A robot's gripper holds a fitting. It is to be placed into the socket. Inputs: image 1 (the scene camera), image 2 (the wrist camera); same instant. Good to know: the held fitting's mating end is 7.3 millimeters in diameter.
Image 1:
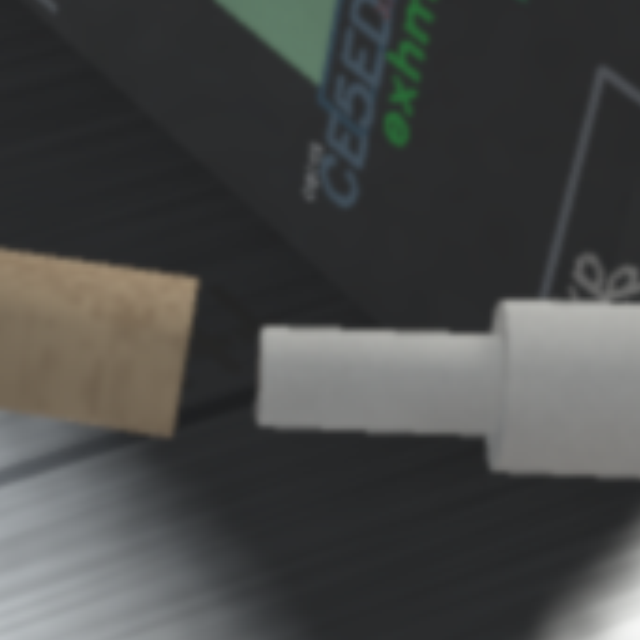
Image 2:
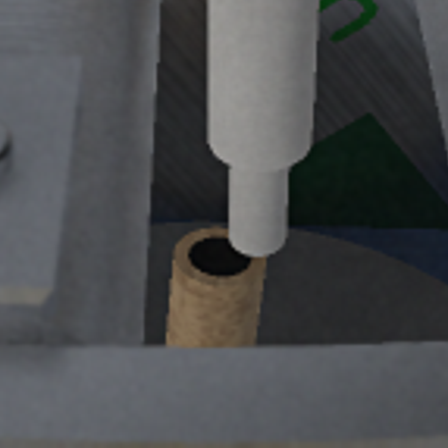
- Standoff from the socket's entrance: 6 mm
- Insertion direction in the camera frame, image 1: [-0.97, -0.16, 0.18]
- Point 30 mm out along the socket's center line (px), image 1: (589, 420)
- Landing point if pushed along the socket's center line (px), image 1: (183, 364)
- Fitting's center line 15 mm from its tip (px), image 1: (468, 384)
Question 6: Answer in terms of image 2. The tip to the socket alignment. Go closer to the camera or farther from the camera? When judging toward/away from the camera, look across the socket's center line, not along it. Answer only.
Farther
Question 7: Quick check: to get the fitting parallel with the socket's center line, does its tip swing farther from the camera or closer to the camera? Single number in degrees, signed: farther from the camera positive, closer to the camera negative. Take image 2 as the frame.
-5
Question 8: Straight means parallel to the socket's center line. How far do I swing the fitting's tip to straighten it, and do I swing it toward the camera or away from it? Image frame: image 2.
5°, toward the camera
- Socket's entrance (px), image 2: (220, 256)
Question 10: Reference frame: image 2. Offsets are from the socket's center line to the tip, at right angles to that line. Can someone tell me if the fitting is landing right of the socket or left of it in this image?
It's landing right of it.
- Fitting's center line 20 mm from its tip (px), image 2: (260, 119)
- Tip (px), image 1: (259, 376)
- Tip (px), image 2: (257, 237)
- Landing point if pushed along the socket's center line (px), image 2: (253, 270)
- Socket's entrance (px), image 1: (184, 358)
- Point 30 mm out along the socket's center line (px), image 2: (240, 67)
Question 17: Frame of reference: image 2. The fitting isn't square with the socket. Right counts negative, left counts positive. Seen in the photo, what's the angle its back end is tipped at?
4°
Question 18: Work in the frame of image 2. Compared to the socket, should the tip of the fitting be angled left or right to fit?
Left.
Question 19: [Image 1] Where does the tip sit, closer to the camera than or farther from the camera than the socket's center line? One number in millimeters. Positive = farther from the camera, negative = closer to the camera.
-5
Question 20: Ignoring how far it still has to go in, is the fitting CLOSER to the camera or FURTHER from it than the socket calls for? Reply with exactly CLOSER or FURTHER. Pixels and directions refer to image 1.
CLOSER
